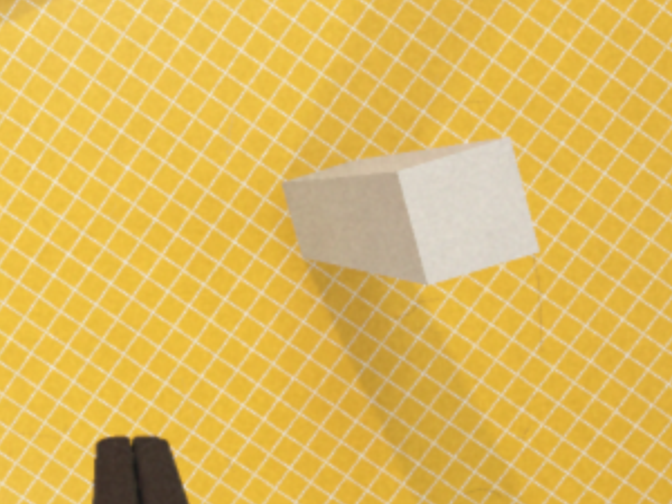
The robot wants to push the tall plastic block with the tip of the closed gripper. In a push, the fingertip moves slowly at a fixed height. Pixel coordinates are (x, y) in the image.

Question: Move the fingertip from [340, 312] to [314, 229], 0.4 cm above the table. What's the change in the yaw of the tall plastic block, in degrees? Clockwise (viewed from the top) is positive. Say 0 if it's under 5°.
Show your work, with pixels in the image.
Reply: In the image, it goes mostly up.
The center of mass is at [383, 210]. Projected to the push's height, it's at [331, 209].
The push's line passes left of the center of mass.
Pushing up, left of the center of mass, turns it clockwise.
Answer: 23
